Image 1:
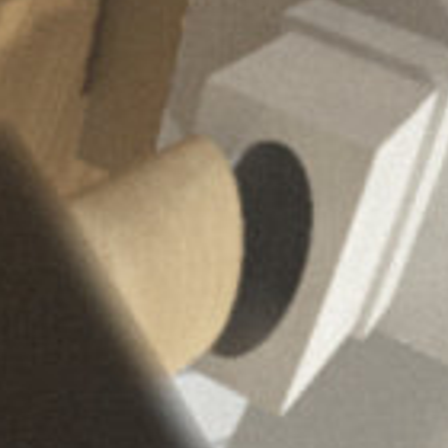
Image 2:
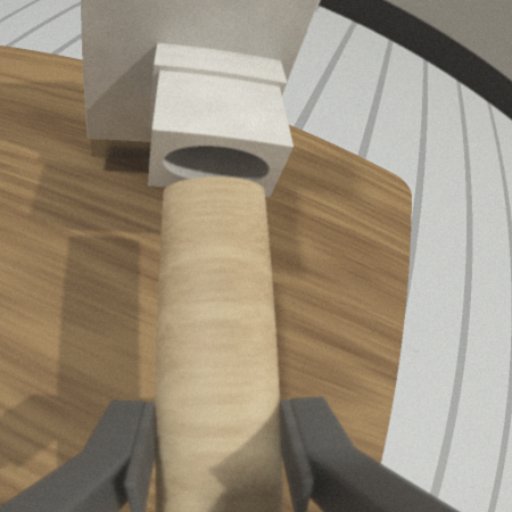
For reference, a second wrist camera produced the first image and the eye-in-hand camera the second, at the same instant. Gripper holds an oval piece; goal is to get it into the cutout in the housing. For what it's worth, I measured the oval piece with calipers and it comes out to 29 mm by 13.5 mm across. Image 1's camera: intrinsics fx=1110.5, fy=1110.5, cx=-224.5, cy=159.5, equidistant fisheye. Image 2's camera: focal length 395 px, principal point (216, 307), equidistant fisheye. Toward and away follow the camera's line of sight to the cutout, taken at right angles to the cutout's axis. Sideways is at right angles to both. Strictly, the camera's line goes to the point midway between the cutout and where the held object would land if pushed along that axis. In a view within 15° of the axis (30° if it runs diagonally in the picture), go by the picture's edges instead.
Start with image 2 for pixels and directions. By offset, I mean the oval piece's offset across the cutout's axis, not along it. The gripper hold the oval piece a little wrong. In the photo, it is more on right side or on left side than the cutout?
Left side
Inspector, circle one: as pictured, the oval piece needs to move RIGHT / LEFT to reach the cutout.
Right
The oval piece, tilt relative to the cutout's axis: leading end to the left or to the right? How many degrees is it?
0.8 deg right
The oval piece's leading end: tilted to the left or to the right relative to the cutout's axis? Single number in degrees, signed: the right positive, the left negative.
0.8
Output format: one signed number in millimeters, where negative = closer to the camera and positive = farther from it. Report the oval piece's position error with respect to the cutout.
5.4
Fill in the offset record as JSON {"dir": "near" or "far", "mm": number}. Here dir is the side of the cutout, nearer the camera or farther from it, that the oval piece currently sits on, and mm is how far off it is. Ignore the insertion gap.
{"dir": "far", "mm": 5.4}
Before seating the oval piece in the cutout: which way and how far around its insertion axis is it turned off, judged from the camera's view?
counterclockwise 10.9°
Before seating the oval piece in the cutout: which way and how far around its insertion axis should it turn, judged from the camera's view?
clockwise 10.9°
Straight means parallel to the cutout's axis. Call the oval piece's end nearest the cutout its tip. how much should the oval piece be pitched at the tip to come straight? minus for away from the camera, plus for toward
-3.7°
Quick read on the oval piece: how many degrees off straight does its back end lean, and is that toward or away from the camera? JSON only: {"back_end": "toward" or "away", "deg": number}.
{"back_end": "away", "deg": 3.7}
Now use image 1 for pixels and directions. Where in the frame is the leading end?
(191, 250)
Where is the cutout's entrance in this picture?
(247, 254)
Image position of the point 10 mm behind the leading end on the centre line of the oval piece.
(147, 278)
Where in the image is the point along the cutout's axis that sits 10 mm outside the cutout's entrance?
(213, 285)
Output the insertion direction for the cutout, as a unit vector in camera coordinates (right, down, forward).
[0.72, -0.28, 0.63]
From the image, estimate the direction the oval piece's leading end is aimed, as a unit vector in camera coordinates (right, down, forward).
[0.76, -0.26, 0.59]
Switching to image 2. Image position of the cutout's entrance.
(217, 165)
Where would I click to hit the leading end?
(213, 191)
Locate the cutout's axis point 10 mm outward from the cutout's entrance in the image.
(218, 192)
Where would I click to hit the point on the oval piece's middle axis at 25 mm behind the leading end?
(215, 270)
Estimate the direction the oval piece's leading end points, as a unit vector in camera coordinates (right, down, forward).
[-0.02, -0.94, 0.34]
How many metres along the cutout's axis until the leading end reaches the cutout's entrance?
0.0052 m
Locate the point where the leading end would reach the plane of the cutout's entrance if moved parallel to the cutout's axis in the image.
(213, 178)
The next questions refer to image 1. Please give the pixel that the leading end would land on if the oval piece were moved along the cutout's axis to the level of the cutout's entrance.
(209, 235)
